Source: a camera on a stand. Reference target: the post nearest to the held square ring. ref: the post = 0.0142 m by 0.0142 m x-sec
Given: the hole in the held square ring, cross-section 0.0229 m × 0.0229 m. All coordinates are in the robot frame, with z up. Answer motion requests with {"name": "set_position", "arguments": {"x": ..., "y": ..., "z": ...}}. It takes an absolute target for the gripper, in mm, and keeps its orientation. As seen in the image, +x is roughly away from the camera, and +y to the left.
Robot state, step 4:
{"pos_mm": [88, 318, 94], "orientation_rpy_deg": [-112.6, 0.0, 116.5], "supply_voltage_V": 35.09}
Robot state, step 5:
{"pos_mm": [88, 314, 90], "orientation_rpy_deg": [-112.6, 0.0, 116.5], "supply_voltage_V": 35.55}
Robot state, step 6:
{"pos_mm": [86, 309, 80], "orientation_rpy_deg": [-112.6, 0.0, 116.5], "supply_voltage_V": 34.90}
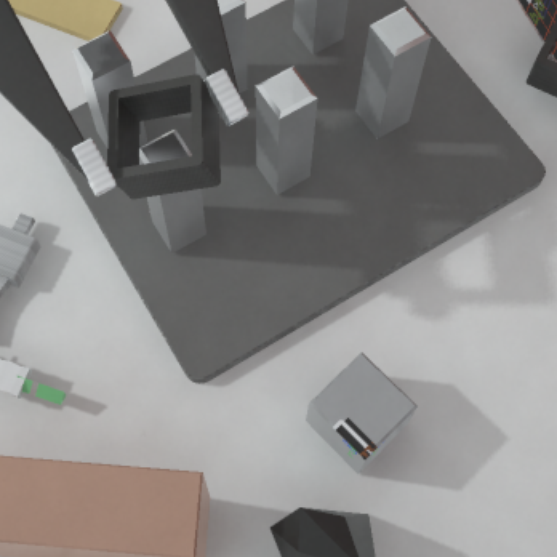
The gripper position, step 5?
[88, 314, 90]
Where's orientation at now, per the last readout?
[-112.6, 0.0, 116.5]
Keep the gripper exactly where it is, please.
{"name": "set_position", "arguments": {"x": 86, "y": 309, "z": 80}}
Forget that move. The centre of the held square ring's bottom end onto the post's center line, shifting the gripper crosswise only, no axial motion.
{"name": "set_position", "arguments": {"x": 87, "y": 312, "z": 80}}
